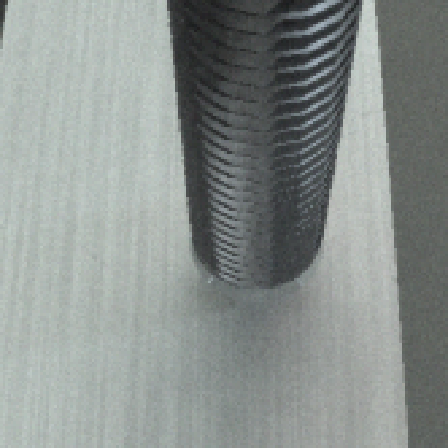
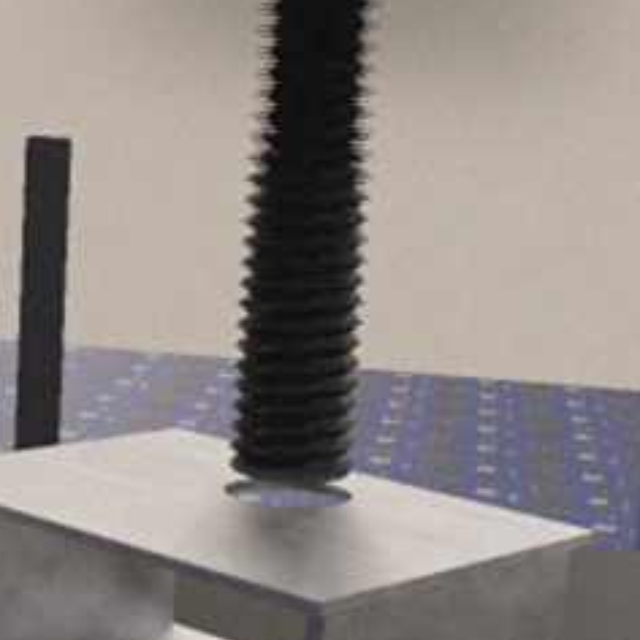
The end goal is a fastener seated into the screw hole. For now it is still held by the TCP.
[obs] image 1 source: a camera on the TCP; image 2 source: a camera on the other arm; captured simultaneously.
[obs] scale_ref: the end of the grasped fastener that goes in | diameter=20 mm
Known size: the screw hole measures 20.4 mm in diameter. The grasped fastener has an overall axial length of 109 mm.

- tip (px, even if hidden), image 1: (257, 231)
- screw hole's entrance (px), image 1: (257, 239)
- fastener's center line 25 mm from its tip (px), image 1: (259, 161)
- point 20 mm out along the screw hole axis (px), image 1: (259, 187)
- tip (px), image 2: (289, 470)
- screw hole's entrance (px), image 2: (288, 492)
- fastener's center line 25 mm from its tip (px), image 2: (300, 313)
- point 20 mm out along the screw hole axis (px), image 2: (296, 367)
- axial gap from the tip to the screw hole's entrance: 3.5 mm
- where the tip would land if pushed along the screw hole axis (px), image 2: (288, 492)
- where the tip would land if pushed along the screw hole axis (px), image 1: (257, 239)

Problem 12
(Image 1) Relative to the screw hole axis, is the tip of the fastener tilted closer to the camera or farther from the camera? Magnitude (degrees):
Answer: 0°
